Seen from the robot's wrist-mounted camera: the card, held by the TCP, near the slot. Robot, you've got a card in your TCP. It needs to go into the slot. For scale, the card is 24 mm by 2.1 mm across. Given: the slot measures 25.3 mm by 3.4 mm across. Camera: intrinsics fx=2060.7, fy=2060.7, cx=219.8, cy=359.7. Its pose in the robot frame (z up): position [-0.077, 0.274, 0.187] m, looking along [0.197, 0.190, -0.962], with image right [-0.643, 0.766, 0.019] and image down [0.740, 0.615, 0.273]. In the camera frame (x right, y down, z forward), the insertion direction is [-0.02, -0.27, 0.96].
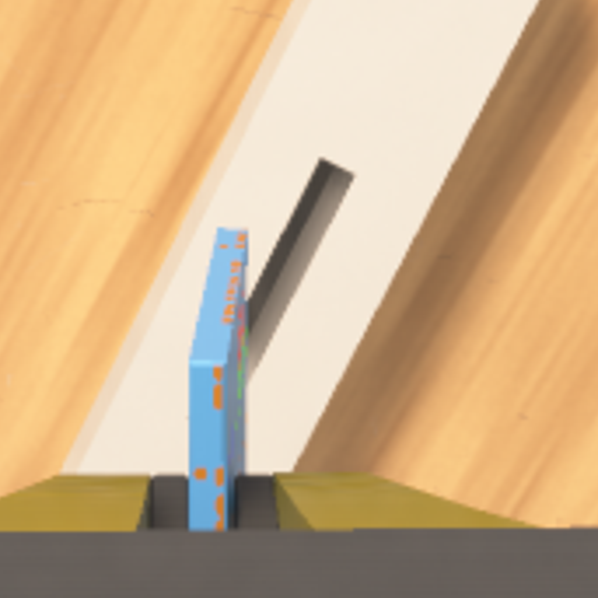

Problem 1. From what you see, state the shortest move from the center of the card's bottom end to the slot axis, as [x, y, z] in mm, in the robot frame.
[-2.3, 3.1, 0.0]
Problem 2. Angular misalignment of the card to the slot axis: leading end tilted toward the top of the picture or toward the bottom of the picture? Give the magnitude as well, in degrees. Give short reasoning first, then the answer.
Leading end at (232, 391)
20 mm back along its center line: (218, 490)
If it were straight, that would be at (240, 484)
The difference has a component of 5.9 px toward the bottom of the picture
At about 15.27 px/mm, that's 5.9 / 15.27 = 0.4 mm
Its tail end leans asin(0.4 / 20) = 1° that way, so its leading end points toward the top of the picture
Answer: Up, 1°
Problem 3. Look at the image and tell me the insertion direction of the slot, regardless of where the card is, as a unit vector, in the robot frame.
[0.00, 0.00, -1.00]
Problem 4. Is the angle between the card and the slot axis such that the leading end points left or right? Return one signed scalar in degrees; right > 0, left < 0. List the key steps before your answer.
Leading end at (232, 391)
20 mm back along its center line: (218, 490)
If it were straight, that would be at (240, 484)
The difference has a component of 22.0 px left
At about 16.15 px/mm, that's 22.0 / 16.15 = 1.4 mm
Its tail end leans asin(1.4 / 20) = 4° that way, so its leading end points right
Answer: +4
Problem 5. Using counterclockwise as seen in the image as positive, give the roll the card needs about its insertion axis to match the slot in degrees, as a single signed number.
-26
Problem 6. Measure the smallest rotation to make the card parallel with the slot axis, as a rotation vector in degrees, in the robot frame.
[-2, -3, 0]
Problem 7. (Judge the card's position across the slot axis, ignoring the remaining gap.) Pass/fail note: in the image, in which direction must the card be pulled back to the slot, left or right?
Right
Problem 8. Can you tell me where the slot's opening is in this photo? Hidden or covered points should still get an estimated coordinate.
(270, 298)
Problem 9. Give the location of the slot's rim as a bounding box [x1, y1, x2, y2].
[187, 157, 356, 435]
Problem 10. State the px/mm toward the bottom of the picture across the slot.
11.5
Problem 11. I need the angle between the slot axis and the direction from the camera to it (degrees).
14°
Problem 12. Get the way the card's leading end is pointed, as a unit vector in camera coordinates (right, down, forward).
[0.05, -0.29, 0.96]
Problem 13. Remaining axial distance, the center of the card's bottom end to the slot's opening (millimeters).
Hard to tell when looking along the axis: roughly 19 to 37 mm. A side view would settle it.
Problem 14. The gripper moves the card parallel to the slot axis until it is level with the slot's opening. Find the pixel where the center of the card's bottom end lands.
(224, 296)
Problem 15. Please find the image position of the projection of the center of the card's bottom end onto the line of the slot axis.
(287, 394)
